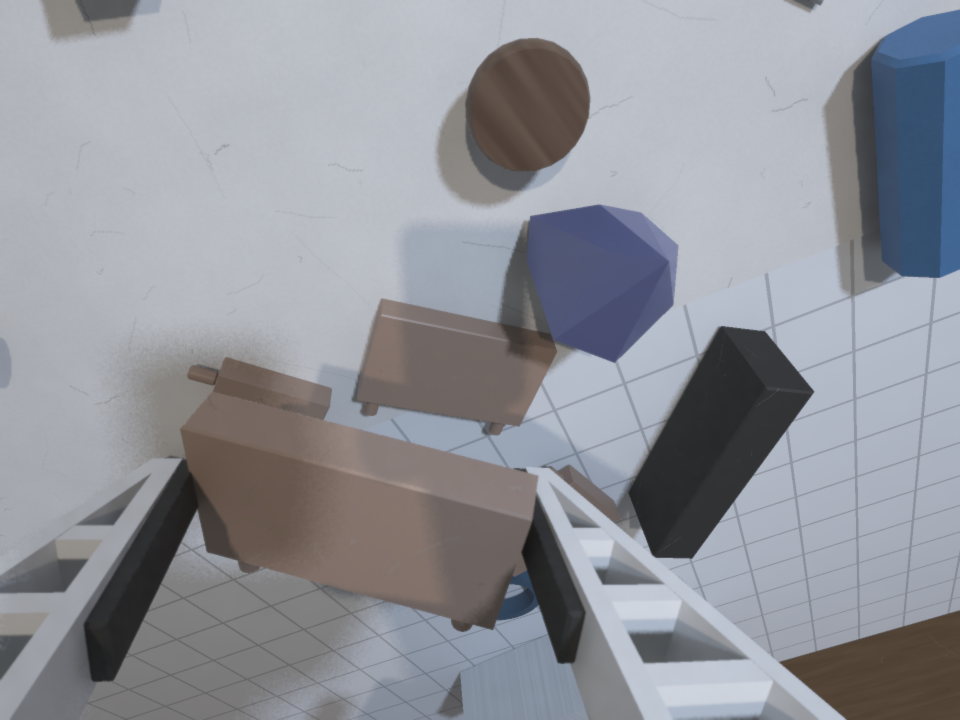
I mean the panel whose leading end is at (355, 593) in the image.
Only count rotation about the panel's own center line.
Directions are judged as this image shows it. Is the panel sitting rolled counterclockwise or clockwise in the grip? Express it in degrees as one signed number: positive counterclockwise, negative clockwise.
-17
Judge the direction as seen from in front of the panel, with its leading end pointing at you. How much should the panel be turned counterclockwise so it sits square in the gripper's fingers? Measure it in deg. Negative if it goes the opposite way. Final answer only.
-17
